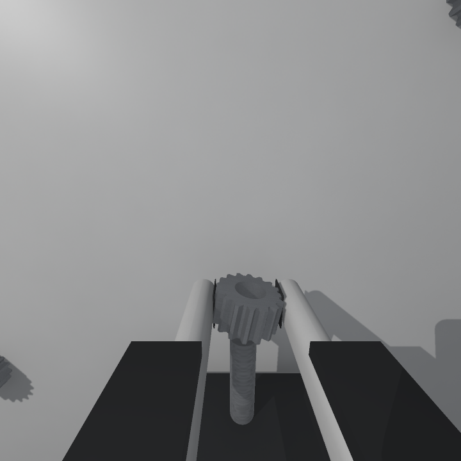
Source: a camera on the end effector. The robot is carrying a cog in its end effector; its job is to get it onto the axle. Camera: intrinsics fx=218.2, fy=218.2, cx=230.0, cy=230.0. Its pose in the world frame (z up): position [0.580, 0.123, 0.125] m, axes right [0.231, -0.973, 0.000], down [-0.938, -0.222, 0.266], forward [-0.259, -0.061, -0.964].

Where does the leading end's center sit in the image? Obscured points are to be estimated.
(243, 319)

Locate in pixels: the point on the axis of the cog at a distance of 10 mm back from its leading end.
(247, 301)

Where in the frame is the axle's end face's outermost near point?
(243, 346)

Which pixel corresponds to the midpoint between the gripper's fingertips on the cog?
(245, 293)

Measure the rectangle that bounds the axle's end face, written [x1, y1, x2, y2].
[230, 326, 256, 346]

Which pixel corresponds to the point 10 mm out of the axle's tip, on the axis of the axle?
(243, 318)

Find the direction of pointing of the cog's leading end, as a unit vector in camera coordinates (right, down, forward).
[-0.18, 0.95, 0.26]

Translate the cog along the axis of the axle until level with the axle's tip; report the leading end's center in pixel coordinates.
(243, 335)

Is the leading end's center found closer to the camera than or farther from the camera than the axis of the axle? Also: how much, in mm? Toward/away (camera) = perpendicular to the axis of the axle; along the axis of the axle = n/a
0.1 mm farther

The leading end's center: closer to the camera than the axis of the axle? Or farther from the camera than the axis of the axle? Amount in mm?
0.1 mm farther

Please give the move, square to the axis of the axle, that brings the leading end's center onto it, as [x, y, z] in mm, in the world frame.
[0.0, 0.0, 0.1]

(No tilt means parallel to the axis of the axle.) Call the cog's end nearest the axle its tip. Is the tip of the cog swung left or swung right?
It's swung left.

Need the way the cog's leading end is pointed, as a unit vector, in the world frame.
[-1.00, -0.05, 0.00]
